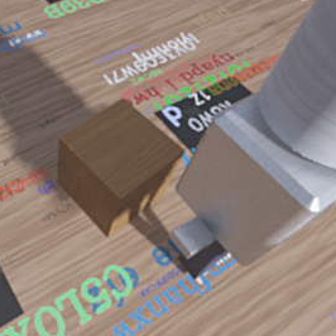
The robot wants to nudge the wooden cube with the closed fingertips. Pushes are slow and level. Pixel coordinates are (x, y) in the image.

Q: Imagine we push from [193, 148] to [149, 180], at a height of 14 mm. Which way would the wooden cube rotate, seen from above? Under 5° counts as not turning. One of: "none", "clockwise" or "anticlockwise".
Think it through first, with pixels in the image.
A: In the image, it goes mostly left.
The center of mass is at [115, 167]. Projected to the push's height, it's at [112, 178].
The push's line passes below the center of mass.
Pushing left, below the center of mass, turns it clockwise.
Answer: clockwise
